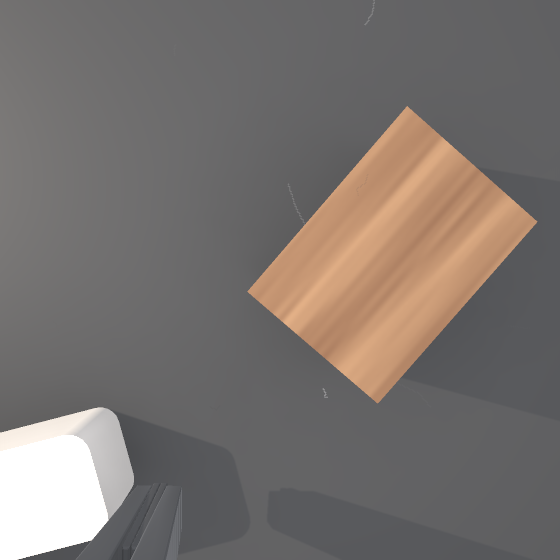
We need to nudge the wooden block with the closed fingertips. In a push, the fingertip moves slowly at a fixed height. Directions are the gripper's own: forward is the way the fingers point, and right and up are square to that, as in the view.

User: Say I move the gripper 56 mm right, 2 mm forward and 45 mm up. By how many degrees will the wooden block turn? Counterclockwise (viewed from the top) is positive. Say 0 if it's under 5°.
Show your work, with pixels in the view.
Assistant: The push goes from (161, 503) to (405, 315).
In the view, it goes mostly right.
The center of mass is at (373, 257).
The push's line passes below the center of mass.
Pushing right, below the center of mass, turns it counterclockwise.
Answer: 37

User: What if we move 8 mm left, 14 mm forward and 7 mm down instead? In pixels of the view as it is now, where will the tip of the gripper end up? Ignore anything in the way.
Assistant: (144, 502)

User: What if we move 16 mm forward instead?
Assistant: (174, 471)

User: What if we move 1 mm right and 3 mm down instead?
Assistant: (165, 515)
